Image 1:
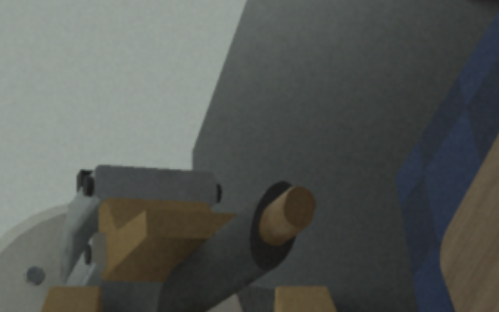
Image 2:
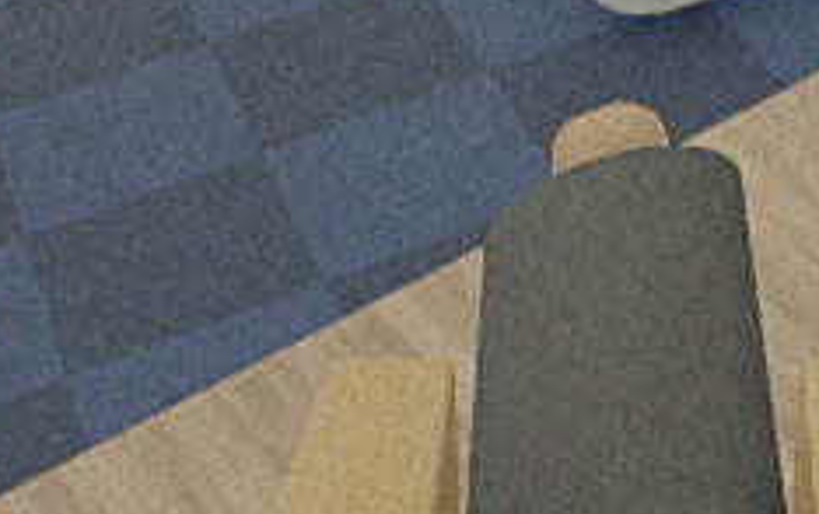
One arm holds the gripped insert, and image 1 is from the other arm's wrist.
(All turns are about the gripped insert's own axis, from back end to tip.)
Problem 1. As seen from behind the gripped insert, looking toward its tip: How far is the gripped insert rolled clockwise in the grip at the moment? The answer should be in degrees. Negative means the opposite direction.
-22
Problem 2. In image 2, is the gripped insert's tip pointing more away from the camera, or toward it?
Away
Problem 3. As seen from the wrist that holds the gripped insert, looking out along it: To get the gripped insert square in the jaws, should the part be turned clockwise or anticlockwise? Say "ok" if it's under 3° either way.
Clockwise
